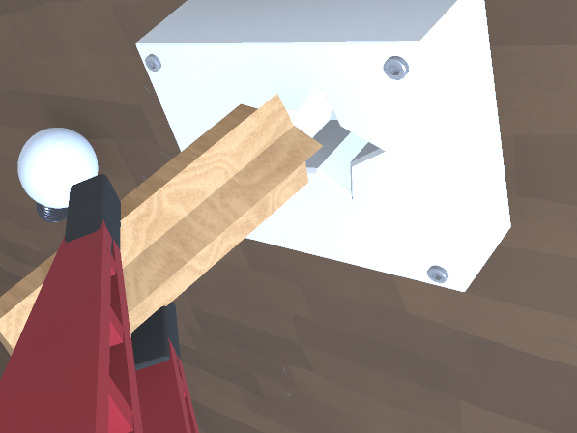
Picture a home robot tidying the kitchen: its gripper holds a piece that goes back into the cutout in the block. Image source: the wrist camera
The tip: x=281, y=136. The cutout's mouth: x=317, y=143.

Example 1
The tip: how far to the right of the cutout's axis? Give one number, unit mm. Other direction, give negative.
-7.5
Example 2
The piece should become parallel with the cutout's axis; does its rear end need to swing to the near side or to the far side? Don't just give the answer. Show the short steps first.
If it were straight, the piece would be seen about 52° from end-on
It's seen about 59° from end-on
Its rear end leans 59 - 52 = 7° to the far side, so its tip points to the near side
Answer: Near side
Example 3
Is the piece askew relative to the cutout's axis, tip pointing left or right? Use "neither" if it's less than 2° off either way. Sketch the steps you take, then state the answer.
Tip at x=281, y=136
50 mm back along its center line: x=127, y=266
If it were straight, that would be at x=147, y=273
The difference has a component of 21.5 px left
At about 4.6 px/mm, that's 21.5 / 4.6 = 4.7 mm
Its rear end leans asin(4.7 / 50) = 5° that way, so its tip points right
Answer: Right
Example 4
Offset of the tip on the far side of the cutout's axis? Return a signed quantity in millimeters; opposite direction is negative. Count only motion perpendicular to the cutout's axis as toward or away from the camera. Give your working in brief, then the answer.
Tip at x=281, y=136, cutout at x=317, y=143
Gap along the axis ≈ 9.3 mm
Pushed straight in, it lands at x=303, y=114
Its miss has a component of 12.0 px to the near side
Scale that way ≈ 2.74 px/mm
Offset = 12.0 / 2.74 = 4.4 mm
Answer: -4.4
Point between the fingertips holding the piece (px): x=126, y=250
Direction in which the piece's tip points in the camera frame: [0.74, -0.62, 0.26]
